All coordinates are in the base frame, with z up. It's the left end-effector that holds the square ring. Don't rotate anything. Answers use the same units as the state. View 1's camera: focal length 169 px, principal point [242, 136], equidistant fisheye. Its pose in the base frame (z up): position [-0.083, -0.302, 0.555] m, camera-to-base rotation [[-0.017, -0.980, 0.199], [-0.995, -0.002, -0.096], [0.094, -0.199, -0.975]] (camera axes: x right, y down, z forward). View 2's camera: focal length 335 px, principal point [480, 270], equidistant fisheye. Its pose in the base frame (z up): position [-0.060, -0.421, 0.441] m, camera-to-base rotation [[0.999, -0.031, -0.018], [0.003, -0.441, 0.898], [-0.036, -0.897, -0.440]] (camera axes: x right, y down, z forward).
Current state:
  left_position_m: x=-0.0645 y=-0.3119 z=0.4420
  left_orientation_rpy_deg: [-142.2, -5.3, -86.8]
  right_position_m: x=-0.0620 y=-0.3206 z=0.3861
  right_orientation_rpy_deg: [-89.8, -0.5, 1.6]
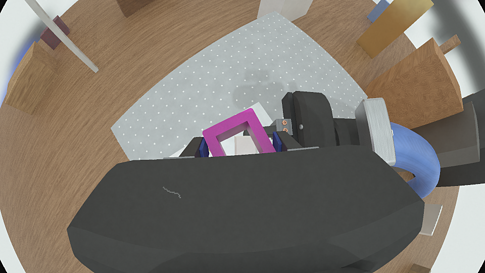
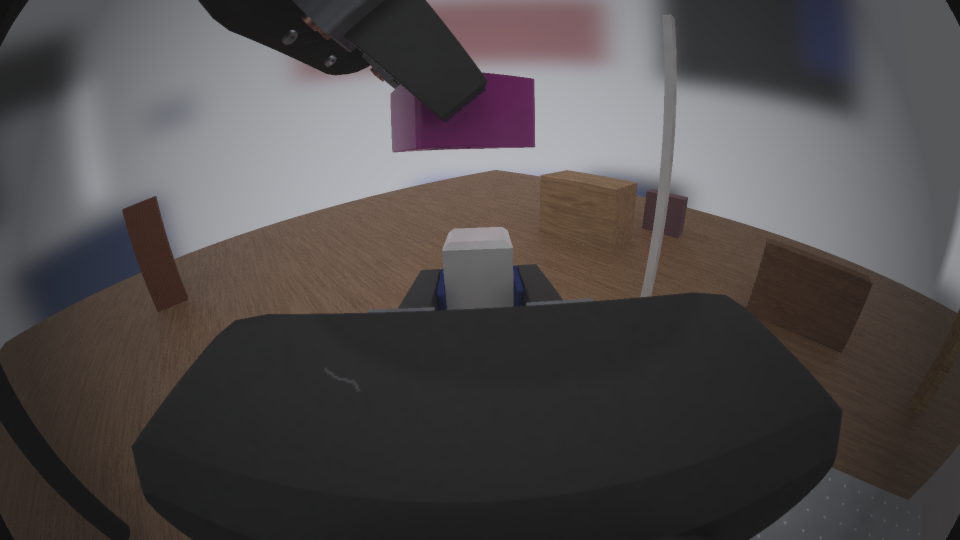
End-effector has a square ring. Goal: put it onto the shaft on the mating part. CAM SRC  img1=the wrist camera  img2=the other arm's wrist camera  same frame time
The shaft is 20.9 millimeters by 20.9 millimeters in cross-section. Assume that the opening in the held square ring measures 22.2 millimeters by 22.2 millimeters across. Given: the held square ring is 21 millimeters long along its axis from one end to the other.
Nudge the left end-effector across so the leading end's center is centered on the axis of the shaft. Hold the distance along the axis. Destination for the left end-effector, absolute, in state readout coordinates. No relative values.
x=-0.0594 y=-0.3169 z=0.4425
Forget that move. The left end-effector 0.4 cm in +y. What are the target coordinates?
x=-0.0645 y=-0.3079 z=0.4420
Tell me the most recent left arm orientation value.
[-142.2, -5.3, -86.8]
